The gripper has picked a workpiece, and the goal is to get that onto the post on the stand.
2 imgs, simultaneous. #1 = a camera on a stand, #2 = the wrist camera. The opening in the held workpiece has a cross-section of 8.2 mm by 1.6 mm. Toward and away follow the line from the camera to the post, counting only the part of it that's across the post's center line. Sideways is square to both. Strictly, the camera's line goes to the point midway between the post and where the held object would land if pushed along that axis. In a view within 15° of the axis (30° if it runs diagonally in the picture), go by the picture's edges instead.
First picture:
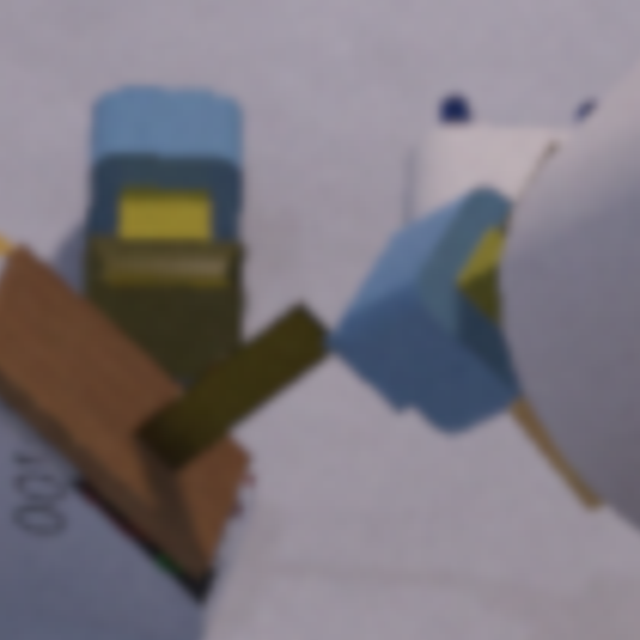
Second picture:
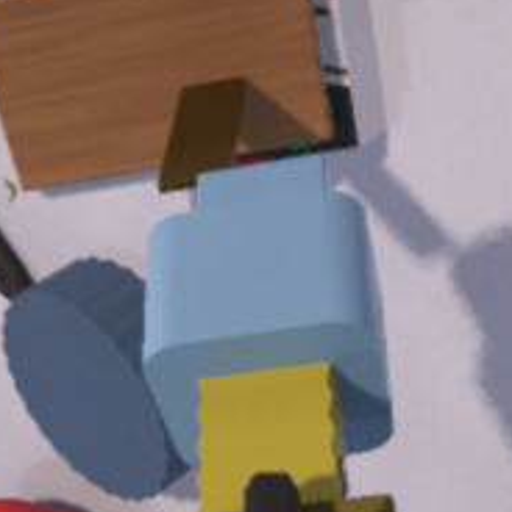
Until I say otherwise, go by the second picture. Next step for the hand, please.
Tilt the workpiece's back end 6° to the left and 21° toward the viewer, pivoting on its leading end. Move the workpiece 7.3 mm to the left and 1.6 mm away from the viewer. Then slide it straight on.
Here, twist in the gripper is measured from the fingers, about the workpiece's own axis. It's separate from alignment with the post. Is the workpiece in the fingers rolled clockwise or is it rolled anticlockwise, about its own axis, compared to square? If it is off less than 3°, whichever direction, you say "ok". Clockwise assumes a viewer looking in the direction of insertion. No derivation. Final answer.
Anticlockwise
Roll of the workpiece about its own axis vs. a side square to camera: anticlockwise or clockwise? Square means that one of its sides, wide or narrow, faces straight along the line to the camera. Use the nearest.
Anticlockwise
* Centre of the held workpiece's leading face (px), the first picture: [372, 362]
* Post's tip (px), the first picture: [322, 322]
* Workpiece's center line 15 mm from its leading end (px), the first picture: [443, 324]
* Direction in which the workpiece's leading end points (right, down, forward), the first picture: [-0.50, 0.22, 0.84]
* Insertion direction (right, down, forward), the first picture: [-0.65, 0.46, 0.60]
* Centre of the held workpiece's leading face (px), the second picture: [266, 185]
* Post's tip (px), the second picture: [194, 183]
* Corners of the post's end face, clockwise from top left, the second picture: [156, 184], [230, 171], [232, 183], [159, 195]
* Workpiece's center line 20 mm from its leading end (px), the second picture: [270, 334]
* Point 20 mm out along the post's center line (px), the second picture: [177, 268]
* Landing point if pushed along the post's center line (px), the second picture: [266, 180]
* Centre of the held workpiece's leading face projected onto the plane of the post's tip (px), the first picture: [364, 367]
